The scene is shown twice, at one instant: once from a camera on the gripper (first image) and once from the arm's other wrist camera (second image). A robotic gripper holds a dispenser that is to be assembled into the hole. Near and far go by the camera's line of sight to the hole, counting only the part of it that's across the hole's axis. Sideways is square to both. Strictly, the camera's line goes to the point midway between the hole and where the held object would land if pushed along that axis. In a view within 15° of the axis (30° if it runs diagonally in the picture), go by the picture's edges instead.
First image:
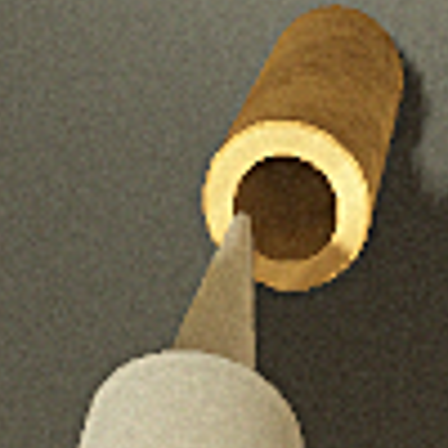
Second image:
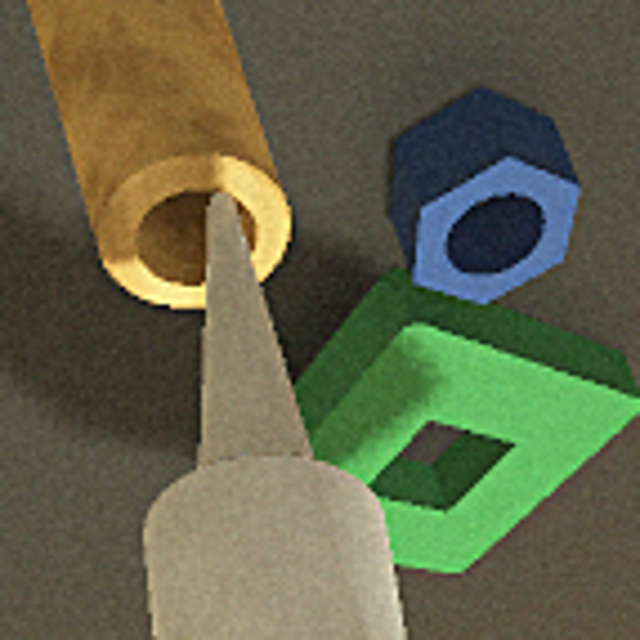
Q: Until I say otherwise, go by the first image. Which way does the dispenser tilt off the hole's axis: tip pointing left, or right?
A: Left
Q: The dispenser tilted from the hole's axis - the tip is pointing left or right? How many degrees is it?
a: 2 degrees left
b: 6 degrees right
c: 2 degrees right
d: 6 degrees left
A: d
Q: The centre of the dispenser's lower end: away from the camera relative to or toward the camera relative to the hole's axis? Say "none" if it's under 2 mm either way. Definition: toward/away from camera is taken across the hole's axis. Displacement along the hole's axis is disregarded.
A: Away
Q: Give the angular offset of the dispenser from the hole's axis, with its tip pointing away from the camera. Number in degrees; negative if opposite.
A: -7
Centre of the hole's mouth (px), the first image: (285, 210)
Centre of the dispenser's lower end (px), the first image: (241, 222)
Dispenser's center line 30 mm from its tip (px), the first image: (196, 435)
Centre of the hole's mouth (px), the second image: (197, 239)
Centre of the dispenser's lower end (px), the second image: (221, 202)
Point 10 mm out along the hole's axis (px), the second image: (229, 344)
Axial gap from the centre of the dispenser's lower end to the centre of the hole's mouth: 0.3 mm
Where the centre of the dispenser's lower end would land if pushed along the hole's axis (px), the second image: (220, 199)
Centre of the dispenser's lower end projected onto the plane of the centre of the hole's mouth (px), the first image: (242, 221)
